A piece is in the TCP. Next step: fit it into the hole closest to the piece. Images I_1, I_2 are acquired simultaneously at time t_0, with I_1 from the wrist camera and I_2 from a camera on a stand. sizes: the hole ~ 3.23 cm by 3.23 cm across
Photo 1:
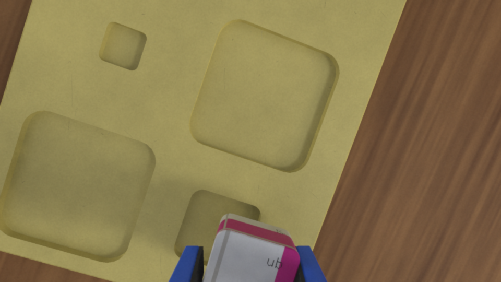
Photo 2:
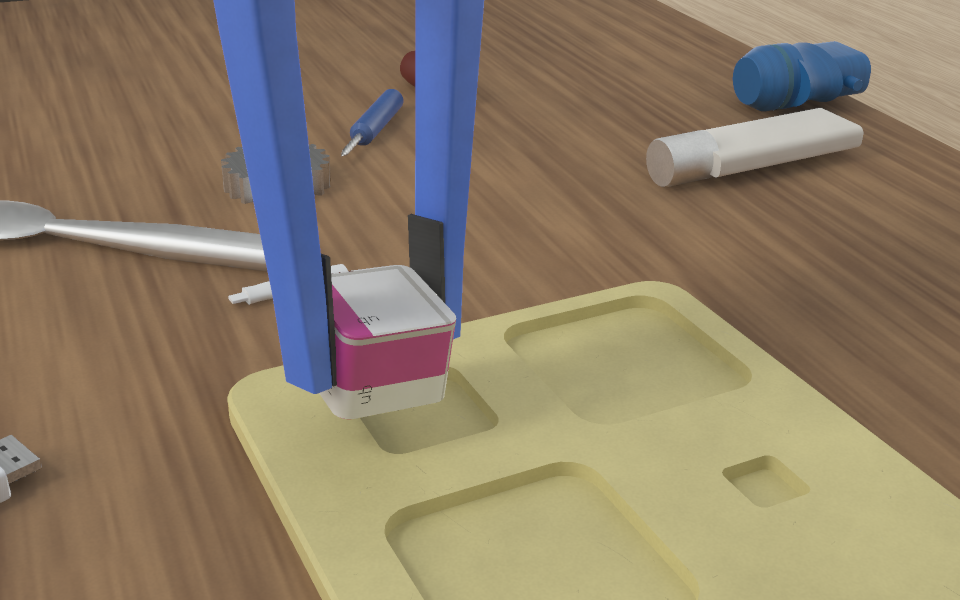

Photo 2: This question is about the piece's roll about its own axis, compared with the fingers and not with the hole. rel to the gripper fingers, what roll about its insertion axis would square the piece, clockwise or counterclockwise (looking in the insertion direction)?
counterclockwise

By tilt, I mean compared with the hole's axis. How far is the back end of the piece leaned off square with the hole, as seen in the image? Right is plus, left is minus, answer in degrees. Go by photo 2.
7°

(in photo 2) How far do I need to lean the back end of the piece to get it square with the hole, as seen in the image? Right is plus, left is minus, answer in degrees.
-7°

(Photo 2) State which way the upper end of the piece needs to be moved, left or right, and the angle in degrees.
Left, 7 degrees

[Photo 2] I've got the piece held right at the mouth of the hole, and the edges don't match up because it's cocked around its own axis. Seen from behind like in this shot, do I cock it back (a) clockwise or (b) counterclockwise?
a

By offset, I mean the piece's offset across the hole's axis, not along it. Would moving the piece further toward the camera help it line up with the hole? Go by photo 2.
No

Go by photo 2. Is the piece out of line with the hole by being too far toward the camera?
Yes

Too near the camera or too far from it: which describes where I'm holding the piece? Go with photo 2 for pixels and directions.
Too near the camera.

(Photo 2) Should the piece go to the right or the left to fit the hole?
It should go to the right.

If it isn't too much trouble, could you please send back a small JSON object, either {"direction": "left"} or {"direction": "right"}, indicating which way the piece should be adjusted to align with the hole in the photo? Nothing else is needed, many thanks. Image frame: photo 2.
{"direction": "right"}
